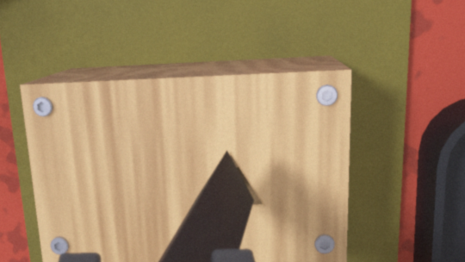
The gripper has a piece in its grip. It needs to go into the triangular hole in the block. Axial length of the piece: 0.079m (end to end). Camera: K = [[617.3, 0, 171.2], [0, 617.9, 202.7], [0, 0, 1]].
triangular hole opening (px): (232, 188)
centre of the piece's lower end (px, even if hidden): (226, 181)
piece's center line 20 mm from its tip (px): (212, 211)
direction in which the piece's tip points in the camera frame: [0.21, -0.30, 0.93]
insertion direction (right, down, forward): [0.13, -0.30, 0.94]
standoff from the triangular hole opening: 22.3 mm
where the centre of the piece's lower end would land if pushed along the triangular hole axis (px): (231, 157)
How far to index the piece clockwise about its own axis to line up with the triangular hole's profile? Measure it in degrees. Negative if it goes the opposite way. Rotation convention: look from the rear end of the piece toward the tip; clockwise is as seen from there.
-3.6
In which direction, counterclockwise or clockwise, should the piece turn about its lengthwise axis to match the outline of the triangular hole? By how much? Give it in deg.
3.6 degrees counterclockwise
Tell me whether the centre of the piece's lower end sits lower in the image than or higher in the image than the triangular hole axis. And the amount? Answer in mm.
8.1 mm higher
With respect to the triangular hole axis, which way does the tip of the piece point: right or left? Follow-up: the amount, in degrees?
4.5 degrees right
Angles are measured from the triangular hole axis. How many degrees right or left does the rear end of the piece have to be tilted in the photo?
4.5° right.
